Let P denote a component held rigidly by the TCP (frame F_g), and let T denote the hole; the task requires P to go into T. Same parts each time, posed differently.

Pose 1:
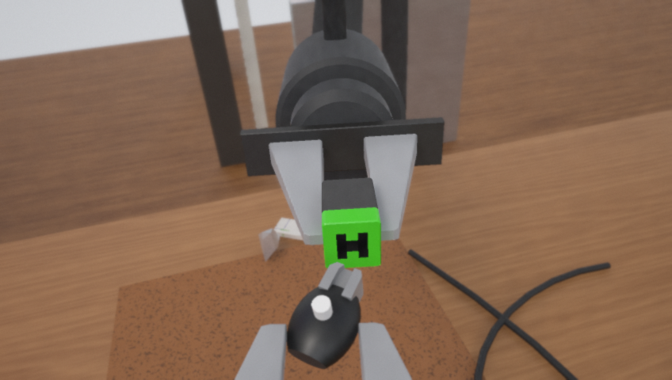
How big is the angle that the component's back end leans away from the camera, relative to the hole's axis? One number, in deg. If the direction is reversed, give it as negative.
18
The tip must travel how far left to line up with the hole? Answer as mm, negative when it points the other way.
-1.5
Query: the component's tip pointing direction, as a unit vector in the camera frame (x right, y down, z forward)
[0.43, -0.70, 0.57]

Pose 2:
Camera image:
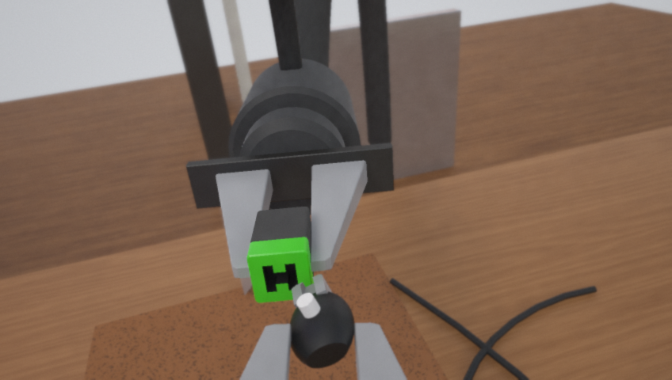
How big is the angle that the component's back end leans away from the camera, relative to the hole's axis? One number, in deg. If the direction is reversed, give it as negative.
-2
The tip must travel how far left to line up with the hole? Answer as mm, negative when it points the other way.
10.7
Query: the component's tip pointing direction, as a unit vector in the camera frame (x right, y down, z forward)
[-0.18, -0.43, 0.89]

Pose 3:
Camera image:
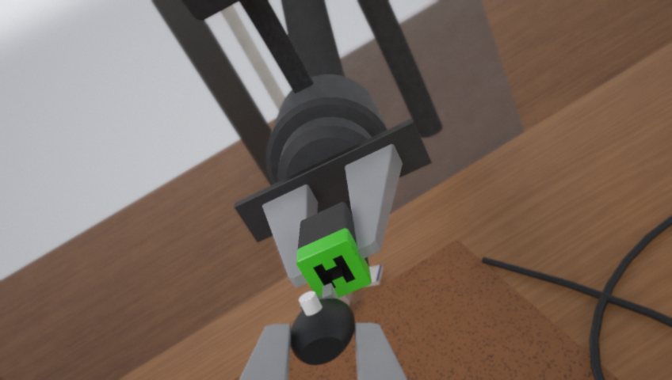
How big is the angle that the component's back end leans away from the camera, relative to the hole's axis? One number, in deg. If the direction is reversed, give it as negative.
-10
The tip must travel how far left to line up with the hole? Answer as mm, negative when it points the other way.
-4.0
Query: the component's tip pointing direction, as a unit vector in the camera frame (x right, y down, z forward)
[-0.02, -0.24, 0.97]

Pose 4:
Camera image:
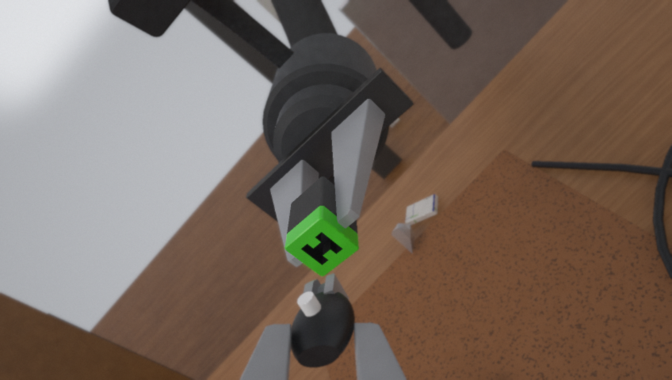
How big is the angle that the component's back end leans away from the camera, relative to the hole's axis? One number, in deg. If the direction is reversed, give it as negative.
-4
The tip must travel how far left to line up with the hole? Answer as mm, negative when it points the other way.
2.4
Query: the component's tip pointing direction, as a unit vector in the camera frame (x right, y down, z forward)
[0.07, -0.46, 0.89]

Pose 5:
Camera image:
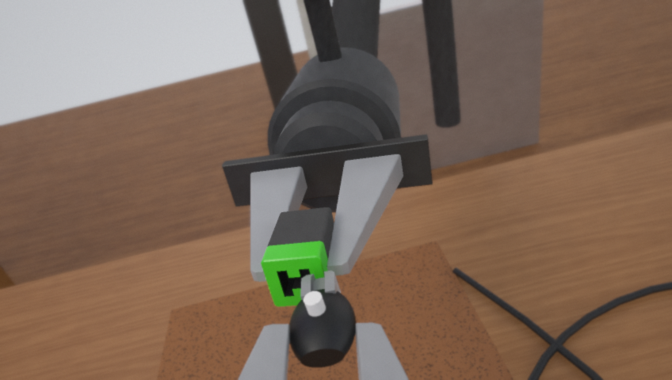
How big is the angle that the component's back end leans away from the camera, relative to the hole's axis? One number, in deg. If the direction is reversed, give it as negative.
1
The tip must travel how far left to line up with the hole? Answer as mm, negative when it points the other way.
8.0
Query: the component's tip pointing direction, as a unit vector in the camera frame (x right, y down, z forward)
[-0.03, -0.54, 0.84]

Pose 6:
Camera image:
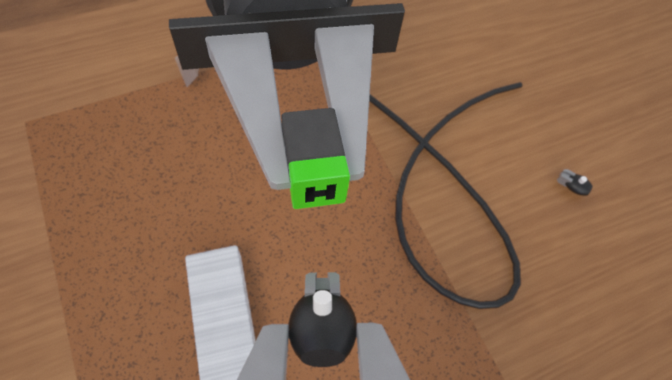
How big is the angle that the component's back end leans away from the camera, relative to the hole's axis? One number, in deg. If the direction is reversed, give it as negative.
-29
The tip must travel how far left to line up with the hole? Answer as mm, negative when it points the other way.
-4.7
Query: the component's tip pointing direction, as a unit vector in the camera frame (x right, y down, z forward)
[-0.03, -0.54, 0.84]

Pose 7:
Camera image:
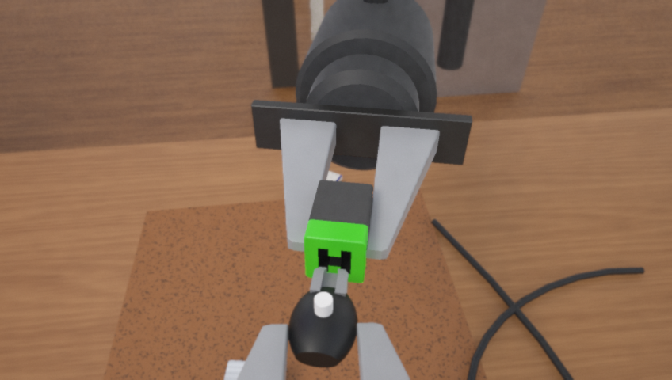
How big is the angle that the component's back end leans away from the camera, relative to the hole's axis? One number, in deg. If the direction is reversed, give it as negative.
0
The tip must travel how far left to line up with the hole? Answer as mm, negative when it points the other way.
0.2
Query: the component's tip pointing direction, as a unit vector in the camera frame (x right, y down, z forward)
[0.14, -0.63, 0.77]

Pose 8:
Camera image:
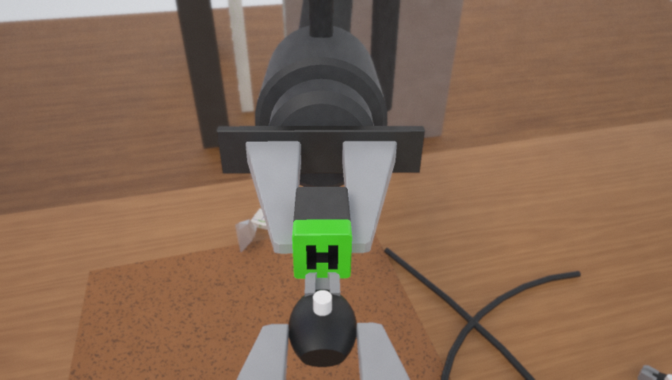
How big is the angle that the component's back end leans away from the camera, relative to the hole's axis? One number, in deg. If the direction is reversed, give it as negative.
0
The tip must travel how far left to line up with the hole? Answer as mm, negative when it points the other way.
0.0
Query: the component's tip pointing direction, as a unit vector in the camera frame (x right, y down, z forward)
[-0.03, -0.54, 0.84]
